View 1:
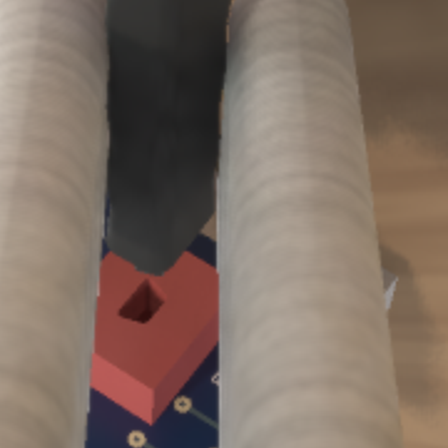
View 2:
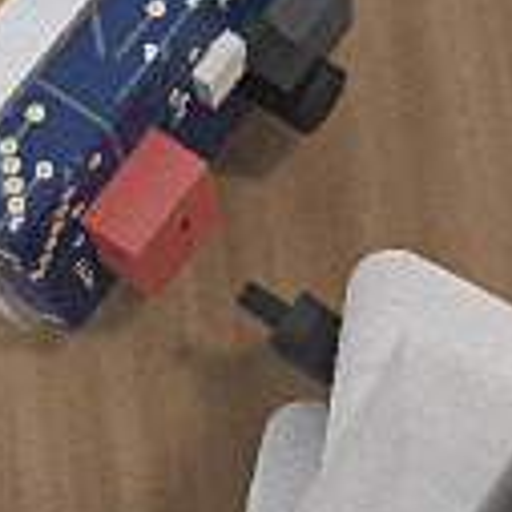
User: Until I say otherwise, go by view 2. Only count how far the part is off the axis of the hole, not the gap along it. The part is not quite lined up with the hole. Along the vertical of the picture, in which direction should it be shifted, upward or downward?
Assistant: Upward
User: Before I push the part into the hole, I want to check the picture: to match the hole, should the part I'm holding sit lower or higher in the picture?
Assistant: higher
